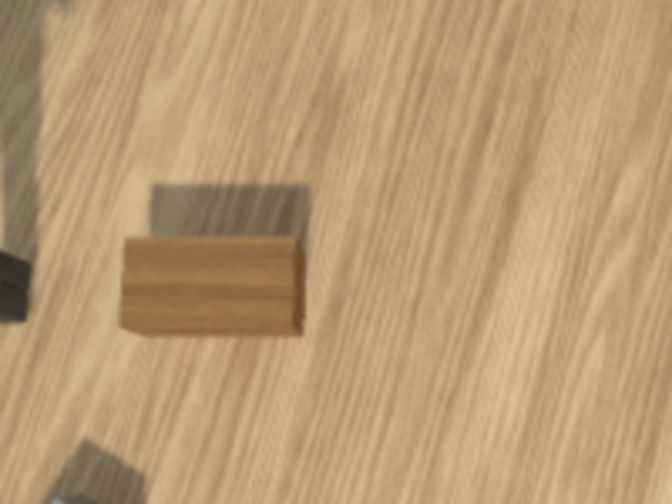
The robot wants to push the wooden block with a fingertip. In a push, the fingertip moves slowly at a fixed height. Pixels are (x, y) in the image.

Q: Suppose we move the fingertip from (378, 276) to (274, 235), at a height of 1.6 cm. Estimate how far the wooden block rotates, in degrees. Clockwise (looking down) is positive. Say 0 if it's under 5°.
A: -13
